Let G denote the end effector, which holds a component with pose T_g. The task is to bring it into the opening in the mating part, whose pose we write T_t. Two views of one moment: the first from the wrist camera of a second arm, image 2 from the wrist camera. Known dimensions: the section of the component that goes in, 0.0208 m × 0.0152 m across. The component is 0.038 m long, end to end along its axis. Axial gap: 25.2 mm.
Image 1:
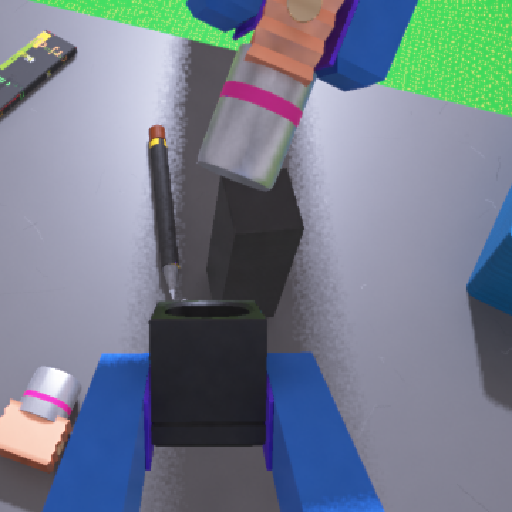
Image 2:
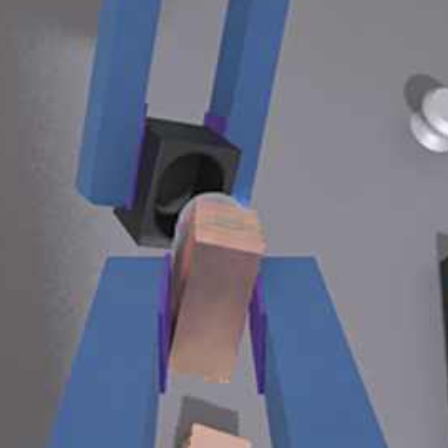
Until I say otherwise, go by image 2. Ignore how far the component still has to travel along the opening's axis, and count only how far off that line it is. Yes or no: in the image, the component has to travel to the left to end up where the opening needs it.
No

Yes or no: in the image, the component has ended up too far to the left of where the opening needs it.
Yes

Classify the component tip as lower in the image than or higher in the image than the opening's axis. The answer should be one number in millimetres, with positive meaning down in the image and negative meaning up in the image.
-0.7

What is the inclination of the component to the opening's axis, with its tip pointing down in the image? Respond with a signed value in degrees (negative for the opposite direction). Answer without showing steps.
+5

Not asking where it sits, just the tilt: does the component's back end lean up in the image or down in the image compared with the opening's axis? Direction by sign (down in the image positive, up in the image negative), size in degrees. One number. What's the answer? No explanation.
-5

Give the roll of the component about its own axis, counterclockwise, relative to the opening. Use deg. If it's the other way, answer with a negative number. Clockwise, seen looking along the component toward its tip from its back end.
+1

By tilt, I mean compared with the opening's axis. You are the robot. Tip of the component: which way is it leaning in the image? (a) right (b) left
a

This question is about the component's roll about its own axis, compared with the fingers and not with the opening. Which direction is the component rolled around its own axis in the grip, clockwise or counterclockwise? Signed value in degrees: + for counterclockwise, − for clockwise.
-12
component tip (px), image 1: (232, 176)
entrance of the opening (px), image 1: (207, 308)
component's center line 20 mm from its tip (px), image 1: (273, 72)
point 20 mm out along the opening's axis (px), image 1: (207, 204)
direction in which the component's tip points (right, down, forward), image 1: [-0.36, 0.91, 0.19]
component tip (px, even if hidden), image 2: (210, 238)
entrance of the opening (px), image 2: (190, 199)
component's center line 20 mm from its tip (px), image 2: (211, 273)
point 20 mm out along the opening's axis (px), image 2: (222, 230)
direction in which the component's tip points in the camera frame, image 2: [0.03, -0.36, 0.93]
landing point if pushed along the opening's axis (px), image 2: (171, 198)
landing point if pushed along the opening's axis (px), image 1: (232, 308)

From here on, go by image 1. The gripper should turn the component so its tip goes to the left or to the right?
So the tip goes to the right.

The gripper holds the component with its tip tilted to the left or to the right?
The tip is tilted to the left.
